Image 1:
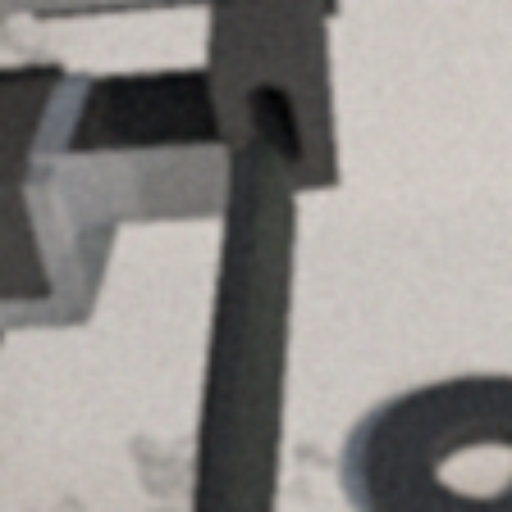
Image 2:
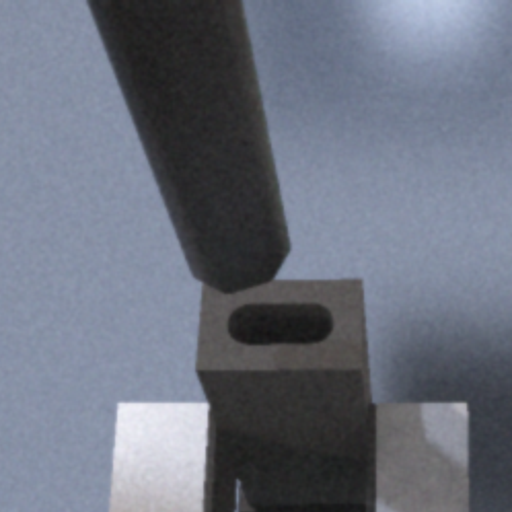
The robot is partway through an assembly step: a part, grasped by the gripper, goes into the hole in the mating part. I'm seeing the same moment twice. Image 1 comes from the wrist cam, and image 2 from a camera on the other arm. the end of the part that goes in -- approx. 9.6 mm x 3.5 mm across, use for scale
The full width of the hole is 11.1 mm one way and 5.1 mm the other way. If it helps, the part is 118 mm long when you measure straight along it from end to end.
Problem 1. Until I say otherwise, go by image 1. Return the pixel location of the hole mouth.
(274,128)

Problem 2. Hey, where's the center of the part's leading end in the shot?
(267,161)

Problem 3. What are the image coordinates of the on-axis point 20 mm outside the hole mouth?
(277,251)

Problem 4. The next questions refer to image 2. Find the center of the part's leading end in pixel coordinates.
(247,279)

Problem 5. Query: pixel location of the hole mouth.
(280,323)

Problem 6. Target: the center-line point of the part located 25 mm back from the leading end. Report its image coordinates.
(195,98)

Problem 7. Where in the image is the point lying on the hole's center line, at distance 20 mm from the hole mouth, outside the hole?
(252,196)

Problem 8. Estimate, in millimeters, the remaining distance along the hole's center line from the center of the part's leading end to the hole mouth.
8.6 mm

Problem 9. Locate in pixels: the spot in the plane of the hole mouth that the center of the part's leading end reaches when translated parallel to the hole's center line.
(259,327)

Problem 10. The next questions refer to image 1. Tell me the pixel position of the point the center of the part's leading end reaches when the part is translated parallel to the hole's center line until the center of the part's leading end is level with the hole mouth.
(266,112)

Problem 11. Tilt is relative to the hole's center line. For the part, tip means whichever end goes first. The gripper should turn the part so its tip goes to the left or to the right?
So the tip goes to the left.

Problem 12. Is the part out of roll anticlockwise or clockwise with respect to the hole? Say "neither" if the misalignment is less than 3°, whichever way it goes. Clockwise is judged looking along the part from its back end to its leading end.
Anticlockwise

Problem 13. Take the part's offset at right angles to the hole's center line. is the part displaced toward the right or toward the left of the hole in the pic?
toward the left

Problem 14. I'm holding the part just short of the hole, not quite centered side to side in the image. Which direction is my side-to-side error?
Leftward.

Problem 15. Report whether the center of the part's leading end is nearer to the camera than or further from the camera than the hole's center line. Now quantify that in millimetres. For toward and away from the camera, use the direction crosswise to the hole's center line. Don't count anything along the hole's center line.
Nearer, 2.1 mm

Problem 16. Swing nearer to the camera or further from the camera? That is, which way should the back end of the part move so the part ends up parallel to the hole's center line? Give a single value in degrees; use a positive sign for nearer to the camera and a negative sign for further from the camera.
1
